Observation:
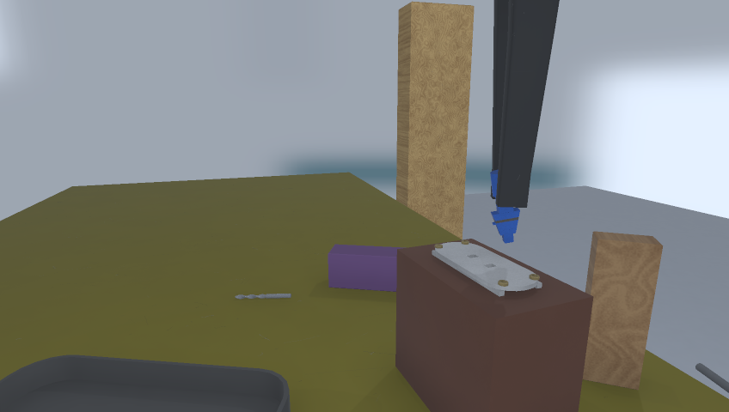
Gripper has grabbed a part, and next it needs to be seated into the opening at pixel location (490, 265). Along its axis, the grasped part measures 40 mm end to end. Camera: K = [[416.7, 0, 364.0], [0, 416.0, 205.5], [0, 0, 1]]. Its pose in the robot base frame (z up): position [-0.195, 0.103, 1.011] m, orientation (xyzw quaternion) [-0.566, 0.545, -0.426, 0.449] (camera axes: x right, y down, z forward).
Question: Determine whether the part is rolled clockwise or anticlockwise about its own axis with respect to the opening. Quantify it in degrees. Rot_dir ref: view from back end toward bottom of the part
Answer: Hard to tell from this view: probably between 59 degrees clockwise and 11 degrees clockwise. A closer look or another angle would help.
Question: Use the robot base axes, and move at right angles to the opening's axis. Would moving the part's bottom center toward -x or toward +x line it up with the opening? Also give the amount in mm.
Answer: -x, 4.8 mm
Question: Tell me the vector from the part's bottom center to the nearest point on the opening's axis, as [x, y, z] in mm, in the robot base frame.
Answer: [-4.8, 10.2, 0.0]
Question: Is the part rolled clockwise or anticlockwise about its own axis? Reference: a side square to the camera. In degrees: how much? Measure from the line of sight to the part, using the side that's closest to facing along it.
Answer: Can't tell exactly from this view: probably between 6 degrees clockwise and 42 degrees anticlockwise. A closer look or another angle would help.
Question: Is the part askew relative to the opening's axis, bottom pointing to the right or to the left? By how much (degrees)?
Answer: Right, 9 degrees
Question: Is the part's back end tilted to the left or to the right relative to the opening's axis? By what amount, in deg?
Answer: Left, 9 degrees
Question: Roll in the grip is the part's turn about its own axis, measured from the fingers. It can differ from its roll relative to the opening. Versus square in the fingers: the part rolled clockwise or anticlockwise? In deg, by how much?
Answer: Unclear from this view: probably between 9 degrees clockwise and 38 degrees anticlockwise. A closer look or another angle would help.
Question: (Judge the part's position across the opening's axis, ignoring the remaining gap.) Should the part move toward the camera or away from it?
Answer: toward
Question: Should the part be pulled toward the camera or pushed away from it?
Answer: pulled
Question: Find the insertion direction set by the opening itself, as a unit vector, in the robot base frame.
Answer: [0.00, 0.00, -1.00]
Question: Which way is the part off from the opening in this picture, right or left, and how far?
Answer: Right, 8.5 mm
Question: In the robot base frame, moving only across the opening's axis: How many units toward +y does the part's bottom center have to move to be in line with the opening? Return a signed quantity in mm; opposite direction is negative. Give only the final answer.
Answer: 10.2
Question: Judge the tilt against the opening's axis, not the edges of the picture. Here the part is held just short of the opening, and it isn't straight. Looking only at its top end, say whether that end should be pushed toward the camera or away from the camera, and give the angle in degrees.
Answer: Away from the camera, 7°
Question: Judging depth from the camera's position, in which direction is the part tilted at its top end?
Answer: Toward the camera's position
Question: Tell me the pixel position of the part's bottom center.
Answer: x=508, y=241
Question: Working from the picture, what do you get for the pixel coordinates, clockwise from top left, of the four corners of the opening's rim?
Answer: x=483, y=264, x=491, y=263, x=497, y=266, x=488, y=267
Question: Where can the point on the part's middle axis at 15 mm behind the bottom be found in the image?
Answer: x=505, y=216
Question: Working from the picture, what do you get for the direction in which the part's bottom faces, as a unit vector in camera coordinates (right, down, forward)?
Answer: [0.19, 0.94, 0.30]
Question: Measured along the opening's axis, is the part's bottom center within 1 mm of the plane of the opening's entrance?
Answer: No
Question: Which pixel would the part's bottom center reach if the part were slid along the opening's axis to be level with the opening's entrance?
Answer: x=506, y=262
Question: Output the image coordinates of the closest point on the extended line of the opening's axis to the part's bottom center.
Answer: x=491, y=244
